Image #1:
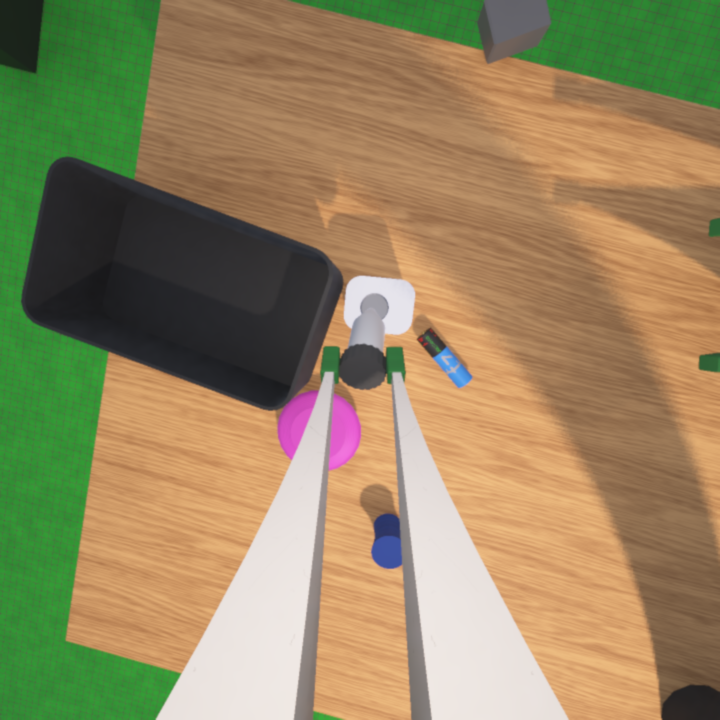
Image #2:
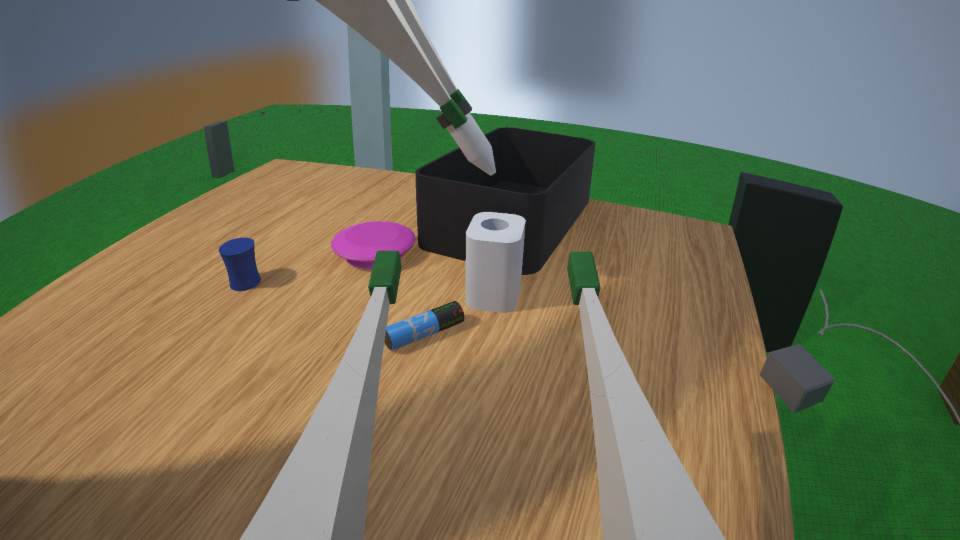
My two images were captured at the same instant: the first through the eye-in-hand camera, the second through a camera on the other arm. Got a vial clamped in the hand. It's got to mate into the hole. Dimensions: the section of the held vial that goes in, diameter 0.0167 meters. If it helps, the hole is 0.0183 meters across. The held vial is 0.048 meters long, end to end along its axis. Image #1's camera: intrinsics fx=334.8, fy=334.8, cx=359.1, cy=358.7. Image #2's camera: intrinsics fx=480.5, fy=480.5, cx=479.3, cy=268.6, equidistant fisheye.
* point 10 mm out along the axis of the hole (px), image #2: (495, 210)
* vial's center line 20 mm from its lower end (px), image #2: (475, 146)
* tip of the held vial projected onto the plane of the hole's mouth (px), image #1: (372, 311)
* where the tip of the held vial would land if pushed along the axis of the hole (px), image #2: (491, 223)

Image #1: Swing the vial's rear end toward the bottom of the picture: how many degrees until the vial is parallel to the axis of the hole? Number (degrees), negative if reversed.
-34

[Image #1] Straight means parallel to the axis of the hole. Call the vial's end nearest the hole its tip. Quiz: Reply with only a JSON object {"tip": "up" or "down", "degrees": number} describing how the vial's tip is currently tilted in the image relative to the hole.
{"tip": "up", "degrees": 34}
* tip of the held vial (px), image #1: (371, 311)
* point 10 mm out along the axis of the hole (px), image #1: (374, 307)

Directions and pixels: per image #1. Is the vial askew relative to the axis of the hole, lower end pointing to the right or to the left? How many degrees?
4° right

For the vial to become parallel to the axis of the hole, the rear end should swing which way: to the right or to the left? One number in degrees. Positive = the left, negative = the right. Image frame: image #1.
-4
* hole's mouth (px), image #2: (494, 224)
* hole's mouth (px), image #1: (374, 307)
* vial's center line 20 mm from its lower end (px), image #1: (367, 334)
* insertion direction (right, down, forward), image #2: [-0.02, 0.86, 0.50]
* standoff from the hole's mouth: 33.6 mm
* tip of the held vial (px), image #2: (493, 173)

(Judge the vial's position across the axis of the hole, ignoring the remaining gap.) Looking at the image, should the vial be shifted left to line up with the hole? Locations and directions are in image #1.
No

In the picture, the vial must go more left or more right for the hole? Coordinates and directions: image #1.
More right

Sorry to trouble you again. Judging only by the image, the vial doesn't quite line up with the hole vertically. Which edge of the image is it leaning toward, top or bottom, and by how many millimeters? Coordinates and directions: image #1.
Bottom, 2.3 mm

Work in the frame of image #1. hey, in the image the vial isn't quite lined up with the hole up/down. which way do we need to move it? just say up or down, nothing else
up
